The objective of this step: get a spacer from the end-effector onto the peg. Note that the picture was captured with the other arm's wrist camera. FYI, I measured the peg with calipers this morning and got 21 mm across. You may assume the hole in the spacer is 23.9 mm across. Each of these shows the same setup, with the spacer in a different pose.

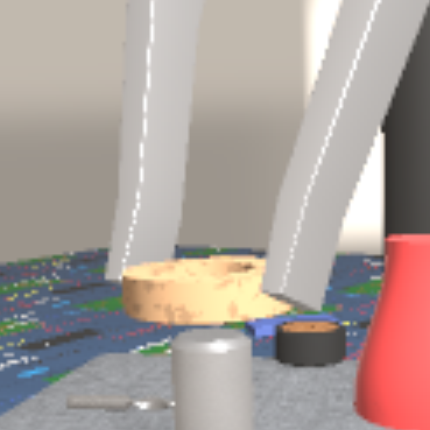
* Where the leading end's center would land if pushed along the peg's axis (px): (210, 334)

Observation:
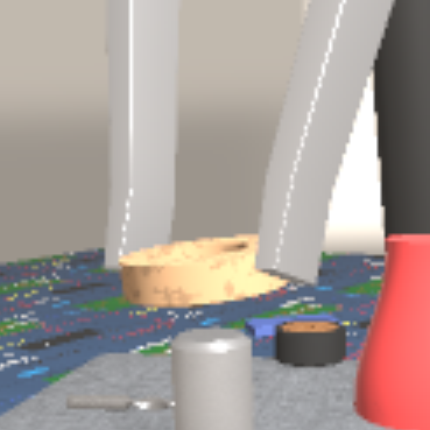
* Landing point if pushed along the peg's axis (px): (208, 330)
